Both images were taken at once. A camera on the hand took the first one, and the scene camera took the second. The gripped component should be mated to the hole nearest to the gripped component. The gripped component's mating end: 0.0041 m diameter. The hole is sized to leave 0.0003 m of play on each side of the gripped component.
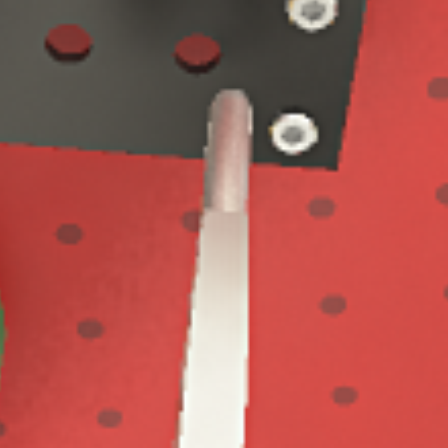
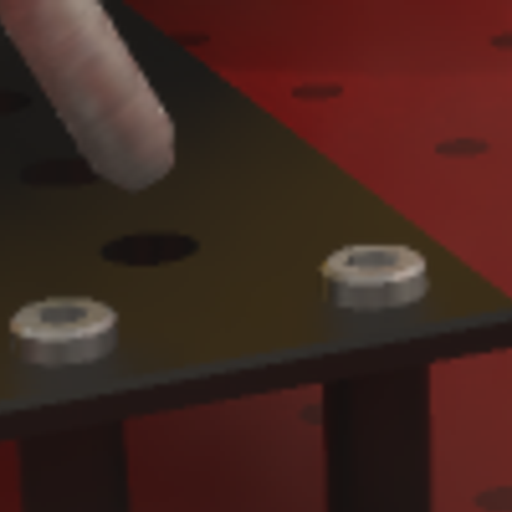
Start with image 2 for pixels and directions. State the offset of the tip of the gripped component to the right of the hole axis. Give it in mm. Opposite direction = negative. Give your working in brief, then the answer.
Tip at (148, 173), hole at (149, 249)
Gap along the axis ≈ 4.7 mm
Pushed straight in, it lands at (154, 274)
Its miss has a component of 4.1 px right
Scale that way ≈ 21.49 px/mm
Offset = 4.1 / 21.49 = 0.2 mm
So: 0.2

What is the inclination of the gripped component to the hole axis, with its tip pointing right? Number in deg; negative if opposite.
27

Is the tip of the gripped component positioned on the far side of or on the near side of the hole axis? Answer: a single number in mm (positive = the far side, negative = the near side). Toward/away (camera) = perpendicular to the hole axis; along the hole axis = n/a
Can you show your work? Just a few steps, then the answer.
Image 2: tip at (148, 173), hole at (149, 249)
Image 1: tip at (232, 95), hole at (197, 54)
Let g be the gap along the axis, d the offset away from image 2's camera, and s the offset to the right in image 2
s ≈ 0.2 mm
In image 2 it looks 3.3 mm out along the axis: 0.95 g + 0.32 d = 3.3
In image 1 it looks 3.3 mm across the axis (right is positive): -0.91 d + 0.41 s = 3.3
Solving: g = 4.7 mm, d = -3.5 mm
So: -3.5
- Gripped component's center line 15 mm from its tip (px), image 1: (220, 253)
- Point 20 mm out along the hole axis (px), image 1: (199, 196)
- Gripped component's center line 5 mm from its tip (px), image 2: (93, 82)
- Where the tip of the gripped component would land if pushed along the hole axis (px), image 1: (230, 65)

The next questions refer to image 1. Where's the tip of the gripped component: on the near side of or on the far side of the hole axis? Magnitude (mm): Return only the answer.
1.4 mm to the far side

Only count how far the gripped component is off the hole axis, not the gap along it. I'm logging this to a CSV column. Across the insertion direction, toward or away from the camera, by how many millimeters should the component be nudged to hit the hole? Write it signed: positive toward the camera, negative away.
1.4
